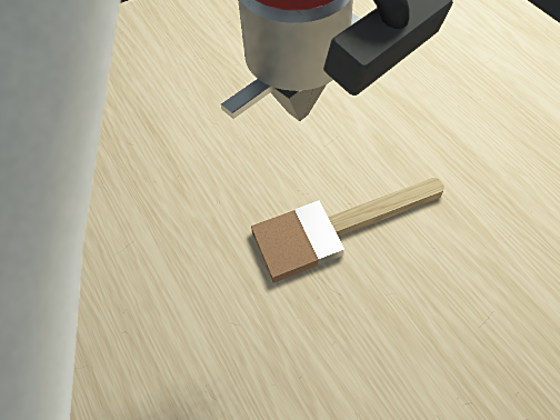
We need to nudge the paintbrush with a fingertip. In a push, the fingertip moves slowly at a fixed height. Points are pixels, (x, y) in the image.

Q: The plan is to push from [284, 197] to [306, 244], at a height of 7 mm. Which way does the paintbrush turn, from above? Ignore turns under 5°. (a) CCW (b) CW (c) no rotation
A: a
